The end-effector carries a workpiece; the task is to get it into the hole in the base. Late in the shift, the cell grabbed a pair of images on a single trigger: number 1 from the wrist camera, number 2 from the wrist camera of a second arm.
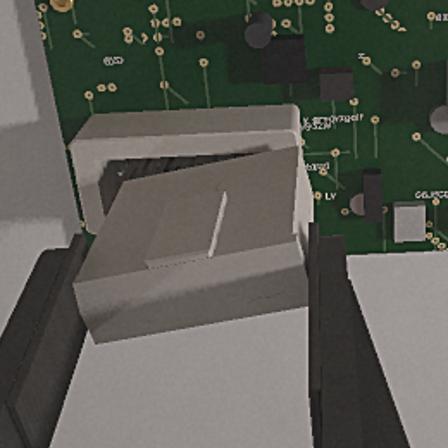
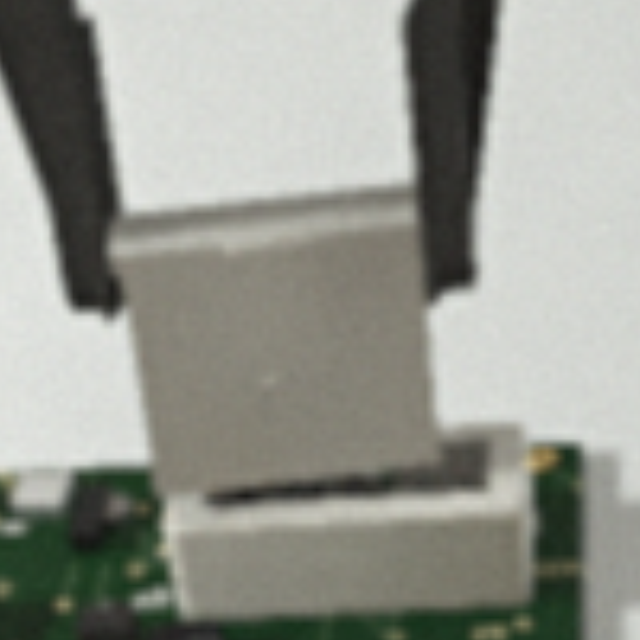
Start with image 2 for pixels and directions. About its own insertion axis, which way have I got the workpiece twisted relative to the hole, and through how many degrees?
Counterclockwise, through 10.4 degrees.
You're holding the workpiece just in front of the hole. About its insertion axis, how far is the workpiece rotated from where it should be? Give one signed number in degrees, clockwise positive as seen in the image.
-10.4°
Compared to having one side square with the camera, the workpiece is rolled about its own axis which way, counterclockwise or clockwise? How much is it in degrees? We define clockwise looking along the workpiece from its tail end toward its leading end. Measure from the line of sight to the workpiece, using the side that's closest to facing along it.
1.0 degrees counterclockwise
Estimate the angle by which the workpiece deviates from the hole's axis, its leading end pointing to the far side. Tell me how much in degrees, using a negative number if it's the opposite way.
-3.0
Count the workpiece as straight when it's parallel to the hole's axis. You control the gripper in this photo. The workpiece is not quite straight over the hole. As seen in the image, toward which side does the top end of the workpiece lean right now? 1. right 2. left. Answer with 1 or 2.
1
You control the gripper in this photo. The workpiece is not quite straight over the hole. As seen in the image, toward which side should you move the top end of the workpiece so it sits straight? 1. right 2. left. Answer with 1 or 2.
2
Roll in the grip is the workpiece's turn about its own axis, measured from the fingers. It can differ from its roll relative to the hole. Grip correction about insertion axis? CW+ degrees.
+10.4°
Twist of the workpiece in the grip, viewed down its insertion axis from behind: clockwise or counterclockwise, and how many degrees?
Counterclockwise 10.4°
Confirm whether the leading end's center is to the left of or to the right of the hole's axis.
left
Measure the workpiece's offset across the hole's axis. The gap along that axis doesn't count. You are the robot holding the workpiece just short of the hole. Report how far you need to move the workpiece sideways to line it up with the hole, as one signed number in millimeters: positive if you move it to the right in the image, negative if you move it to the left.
+5.8 mm
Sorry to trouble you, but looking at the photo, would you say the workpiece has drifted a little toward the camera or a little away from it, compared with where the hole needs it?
away
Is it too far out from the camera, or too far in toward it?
Too far out from the camera, 1.1 mm.
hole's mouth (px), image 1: [188, 184]
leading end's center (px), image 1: [219, 188]
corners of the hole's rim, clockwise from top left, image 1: [93, 160], [276, 151], [281, 207], [104, 216]
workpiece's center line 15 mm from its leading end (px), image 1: [207, 236]
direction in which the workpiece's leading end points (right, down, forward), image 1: [0.01, -0.45, 0.89]
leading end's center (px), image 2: [296, 459]
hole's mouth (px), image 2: [348, 472]
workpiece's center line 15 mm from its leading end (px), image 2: [281, 342]
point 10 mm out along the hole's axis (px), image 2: [338, 398]
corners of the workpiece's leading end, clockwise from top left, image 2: [154, 453], [429, 420], [440, 464], [156, 500]
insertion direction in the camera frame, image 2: [0.07, 0.79, 0.60]
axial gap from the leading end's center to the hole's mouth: 2.0 mm
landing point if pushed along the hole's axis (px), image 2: [298, 474]
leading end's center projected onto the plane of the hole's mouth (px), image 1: [220, 183]
